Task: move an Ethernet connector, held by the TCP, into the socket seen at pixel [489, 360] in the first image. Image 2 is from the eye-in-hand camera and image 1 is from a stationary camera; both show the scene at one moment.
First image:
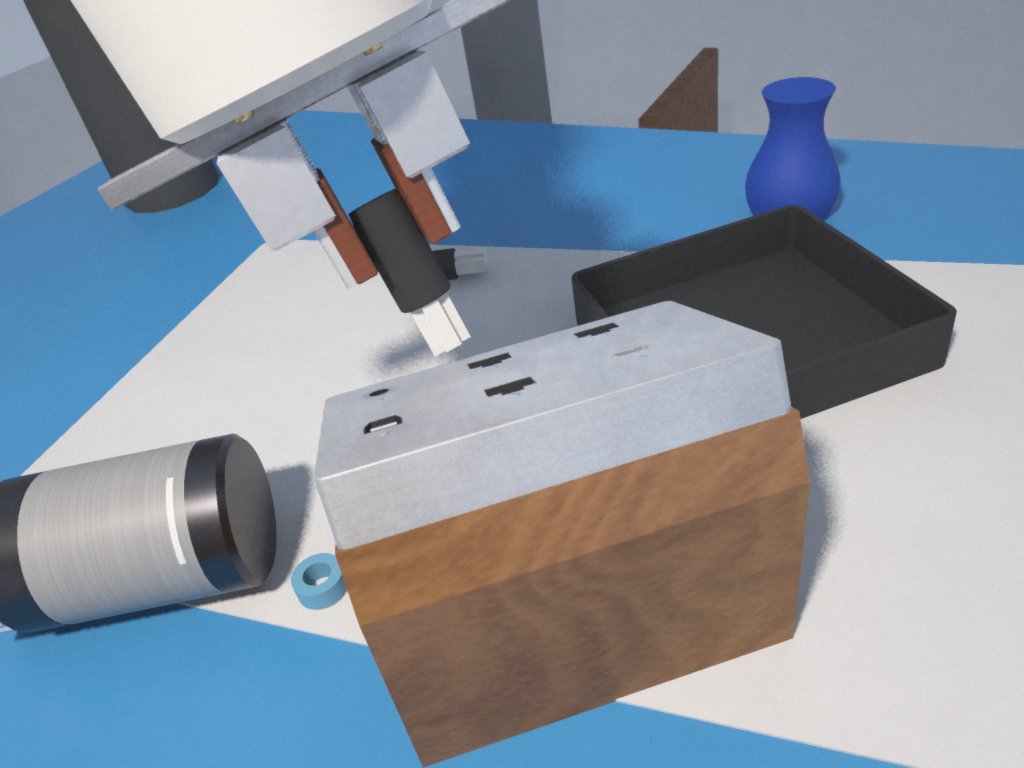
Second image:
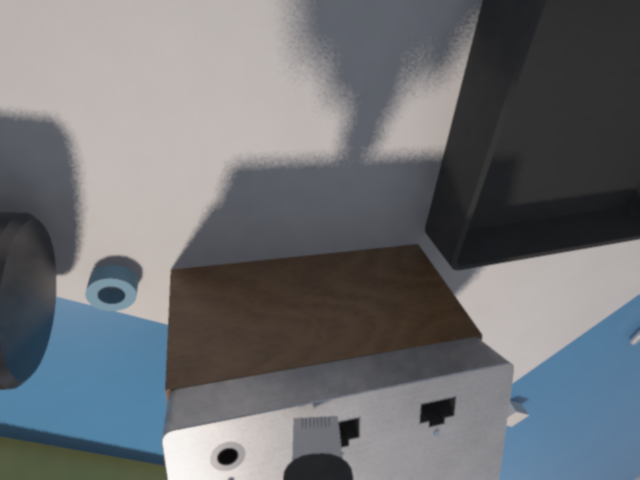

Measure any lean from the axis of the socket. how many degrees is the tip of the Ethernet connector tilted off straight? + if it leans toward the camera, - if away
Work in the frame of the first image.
-3°
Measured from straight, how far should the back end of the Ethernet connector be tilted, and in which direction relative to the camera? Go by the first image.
3°, away from the camera
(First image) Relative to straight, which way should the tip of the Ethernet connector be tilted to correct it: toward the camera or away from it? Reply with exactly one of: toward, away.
toward
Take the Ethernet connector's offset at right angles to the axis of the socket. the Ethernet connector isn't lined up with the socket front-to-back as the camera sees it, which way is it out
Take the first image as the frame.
back, away from the camera
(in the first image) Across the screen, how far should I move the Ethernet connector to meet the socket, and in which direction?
9.2 mm to the right
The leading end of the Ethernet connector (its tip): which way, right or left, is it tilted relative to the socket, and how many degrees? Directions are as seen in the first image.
Right, 13°
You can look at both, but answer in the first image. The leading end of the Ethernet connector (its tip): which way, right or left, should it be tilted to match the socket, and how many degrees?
Left, 13°
